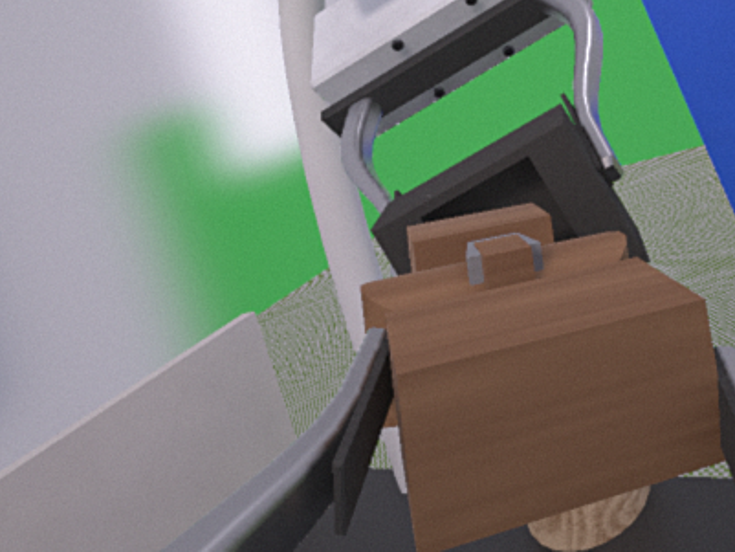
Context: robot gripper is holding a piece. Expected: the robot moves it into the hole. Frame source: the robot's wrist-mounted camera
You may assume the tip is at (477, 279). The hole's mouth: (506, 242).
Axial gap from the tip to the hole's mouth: 13 mm
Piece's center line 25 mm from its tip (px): (504, 319)

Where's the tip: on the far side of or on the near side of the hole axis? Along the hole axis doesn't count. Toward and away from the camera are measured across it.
Far side

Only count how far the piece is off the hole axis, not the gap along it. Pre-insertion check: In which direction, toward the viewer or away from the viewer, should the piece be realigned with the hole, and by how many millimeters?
Toward the viewer, 5 mm

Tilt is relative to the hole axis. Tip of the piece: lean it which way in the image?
Right

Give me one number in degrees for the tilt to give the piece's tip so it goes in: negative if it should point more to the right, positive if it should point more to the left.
-16.8°

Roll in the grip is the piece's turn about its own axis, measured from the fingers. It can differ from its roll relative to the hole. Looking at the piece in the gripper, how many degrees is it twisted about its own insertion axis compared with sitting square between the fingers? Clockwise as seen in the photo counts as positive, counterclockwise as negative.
-7.8°

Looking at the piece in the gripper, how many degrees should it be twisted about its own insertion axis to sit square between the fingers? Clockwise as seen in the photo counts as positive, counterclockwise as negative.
7.8°
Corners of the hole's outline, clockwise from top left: (419, 217), (528, 155), (596, 267), (486, 326)
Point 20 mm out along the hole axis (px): (502, 280)
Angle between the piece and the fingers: 21.2 degrees

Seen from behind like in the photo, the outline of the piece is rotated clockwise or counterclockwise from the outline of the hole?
clockwise
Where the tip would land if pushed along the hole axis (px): (482, 254)
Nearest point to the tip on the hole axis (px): (503, 265)

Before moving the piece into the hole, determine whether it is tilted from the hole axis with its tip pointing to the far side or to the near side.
Far side

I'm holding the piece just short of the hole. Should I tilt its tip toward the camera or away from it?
Toward the camera.
